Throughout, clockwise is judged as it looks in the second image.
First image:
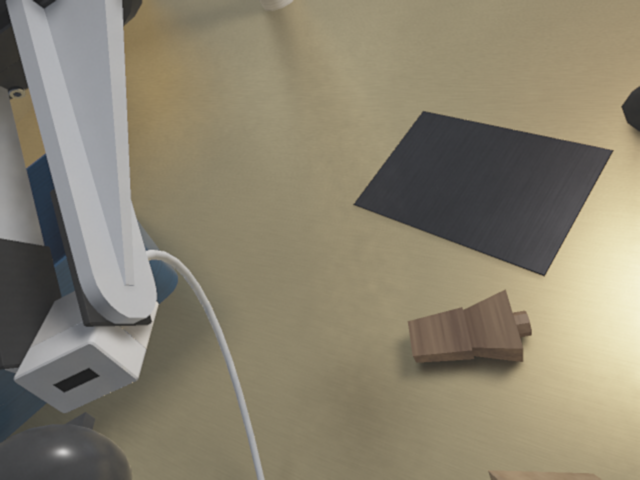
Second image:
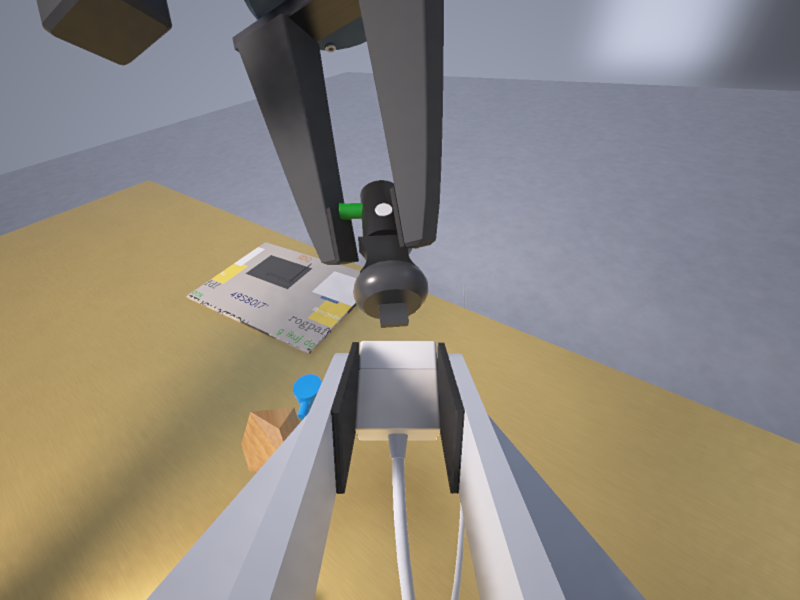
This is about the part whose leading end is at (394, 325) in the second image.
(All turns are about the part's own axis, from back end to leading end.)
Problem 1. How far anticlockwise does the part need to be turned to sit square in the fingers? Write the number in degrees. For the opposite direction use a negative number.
30
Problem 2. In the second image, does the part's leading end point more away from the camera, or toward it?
toward
